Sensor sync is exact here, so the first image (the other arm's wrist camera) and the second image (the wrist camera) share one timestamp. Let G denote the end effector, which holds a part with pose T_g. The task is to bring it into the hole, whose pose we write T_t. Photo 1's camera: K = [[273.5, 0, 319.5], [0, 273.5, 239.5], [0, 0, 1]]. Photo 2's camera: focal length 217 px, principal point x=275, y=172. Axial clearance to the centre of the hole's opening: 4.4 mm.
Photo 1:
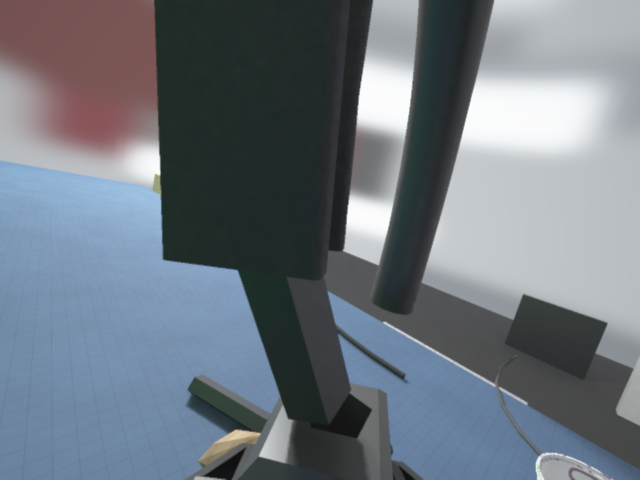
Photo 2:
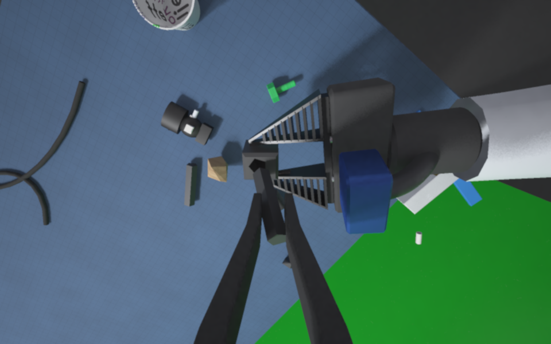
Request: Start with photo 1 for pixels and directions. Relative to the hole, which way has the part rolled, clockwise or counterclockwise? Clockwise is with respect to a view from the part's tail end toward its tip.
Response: Clockwise
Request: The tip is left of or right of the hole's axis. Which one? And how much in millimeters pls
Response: Left, 5 mm
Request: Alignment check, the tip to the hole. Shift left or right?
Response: Right
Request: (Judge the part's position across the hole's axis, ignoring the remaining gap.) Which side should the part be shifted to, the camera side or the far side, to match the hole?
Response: The far side, 2 mm.
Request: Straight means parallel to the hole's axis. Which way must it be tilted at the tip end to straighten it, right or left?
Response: left
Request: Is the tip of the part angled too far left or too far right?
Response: Too far right
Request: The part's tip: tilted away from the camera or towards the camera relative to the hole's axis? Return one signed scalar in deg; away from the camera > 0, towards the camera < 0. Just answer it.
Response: 11
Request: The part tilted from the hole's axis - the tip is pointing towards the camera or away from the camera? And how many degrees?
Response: Away, 11°
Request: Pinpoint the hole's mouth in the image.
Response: x=337, y=410
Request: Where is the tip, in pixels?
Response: x=317, y=395
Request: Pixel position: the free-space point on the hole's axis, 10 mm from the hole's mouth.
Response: x=342, y=366
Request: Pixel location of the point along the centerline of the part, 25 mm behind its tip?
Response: x=286, y=287
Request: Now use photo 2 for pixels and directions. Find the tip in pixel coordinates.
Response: x=261, y=173
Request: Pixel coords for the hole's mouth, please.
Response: x=257, y=166
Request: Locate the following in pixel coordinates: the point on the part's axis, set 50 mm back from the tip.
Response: x=275, y=227
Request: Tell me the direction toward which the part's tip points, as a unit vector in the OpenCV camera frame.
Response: [-0.22, -0.69, 0.69]
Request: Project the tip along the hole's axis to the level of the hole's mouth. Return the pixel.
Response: x=261, y=171
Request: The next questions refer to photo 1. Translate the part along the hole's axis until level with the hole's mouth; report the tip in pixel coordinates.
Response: x=315, y=415
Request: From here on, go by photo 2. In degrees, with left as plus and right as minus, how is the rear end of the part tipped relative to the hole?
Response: -14°
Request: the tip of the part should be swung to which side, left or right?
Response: right
